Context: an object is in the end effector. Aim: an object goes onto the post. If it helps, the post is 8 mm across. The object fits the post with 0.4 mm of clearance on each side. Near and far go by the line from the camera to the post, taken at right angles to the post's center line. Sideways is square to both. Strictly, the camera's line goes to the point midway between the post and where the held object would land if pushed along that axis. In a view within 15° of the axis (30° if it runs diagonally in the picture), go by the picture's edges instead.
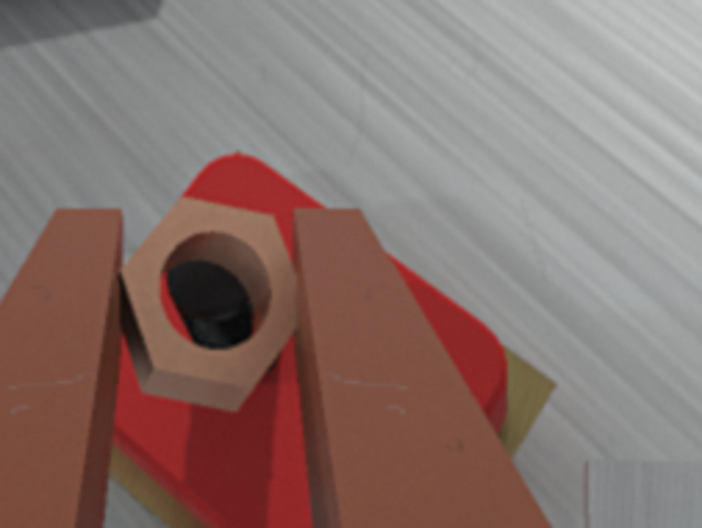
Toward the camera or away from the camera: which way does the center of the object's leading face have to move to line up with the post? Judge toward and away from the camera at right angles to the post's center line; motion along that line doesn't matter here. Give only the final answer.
Away

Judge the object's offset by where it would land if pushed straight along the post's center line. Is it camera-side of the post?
Yes.

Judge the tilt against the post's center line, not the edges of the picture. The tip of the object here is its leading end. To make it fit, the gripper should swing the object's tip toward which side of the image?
Right

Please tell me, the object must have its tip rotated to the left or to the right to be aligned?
To the right.

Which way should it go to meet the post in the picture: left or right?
Right

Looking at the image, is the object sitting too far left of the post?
Yes
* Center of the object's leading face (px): [200, 316]
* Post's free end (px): [211, 270]
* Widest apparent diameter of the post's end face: 97 px
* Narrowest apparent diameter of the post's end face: 91 px
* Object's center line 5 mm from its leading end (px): [211, 297]
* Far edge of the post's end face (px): [192, 228]
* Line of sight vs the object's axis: 19°
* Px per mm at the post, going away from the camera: 12.3
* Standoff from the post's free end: 4 mm
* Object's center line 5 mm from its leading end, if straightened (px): [191, 297]
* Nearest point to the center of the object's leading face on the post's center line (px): [205, 256]
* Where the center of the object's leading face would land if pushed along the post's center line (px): [206, 330]
